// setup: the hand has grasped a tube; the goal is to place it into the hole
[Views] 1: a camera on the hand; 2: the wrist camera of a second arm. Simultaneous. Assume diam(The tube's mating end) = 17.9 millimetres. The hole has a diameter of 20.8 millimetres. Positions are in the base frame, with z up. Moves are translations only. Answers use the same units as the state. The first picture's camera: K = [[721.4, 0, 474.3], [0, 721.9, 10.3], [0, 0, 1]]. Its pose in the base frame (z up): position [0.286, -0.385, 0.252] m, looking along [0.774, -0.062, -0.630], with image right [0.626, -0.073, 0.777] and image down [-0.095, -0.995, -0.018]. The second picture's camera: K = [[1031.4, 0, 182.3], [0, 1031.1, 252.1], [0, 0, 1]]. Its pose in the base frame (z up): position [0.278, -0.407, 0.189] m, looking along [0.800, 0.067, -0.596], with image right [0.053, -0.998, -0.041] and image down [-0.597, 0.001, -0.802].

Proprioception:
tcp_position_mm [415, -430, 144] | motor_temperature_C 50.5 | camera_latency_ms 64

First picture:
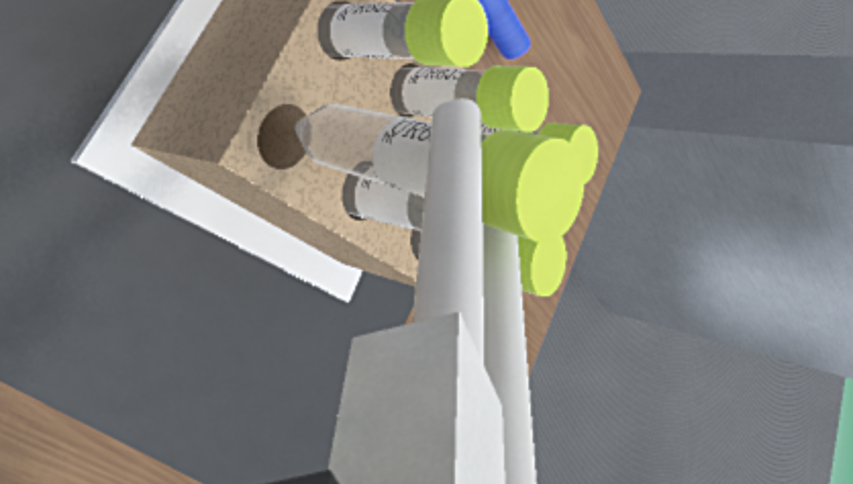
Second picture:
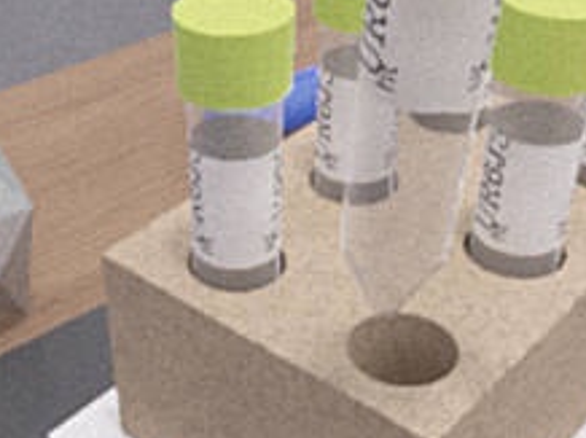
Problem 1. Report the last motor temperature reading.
50.5 C

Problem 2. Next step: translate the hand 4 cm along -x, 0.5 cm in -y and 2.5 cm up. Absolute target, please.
[375, -435, 169]
